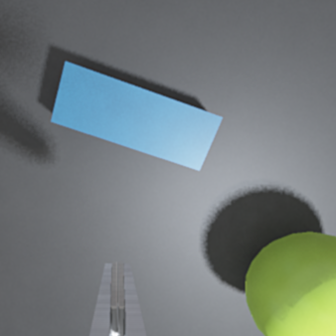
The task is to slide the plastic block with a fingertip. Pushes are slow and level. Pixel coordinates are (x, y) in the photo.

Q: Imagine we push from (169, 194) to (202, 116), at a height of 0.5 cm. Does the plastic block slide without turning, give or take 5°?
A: No
